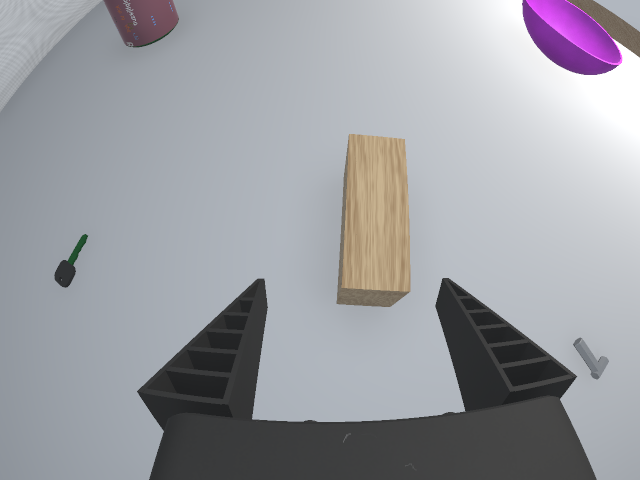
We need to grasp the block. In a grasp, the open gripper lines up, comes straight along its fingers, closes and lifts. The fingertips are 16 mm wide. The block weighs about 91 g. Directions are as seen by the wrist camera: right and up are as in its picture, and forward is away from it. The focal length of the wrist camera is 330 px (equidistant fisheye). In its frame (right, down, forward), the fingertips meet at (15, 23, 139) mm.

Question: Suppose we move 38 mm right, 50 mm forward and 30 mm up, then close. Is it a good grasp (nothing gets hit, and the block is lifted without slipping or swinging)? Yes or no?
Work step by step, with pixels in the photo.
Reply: Open fingertips: (346, 227) and (468, 228)
Their height above the table: 29 mm
Way in: a finger hits the block at (347, 280).
Answer: No
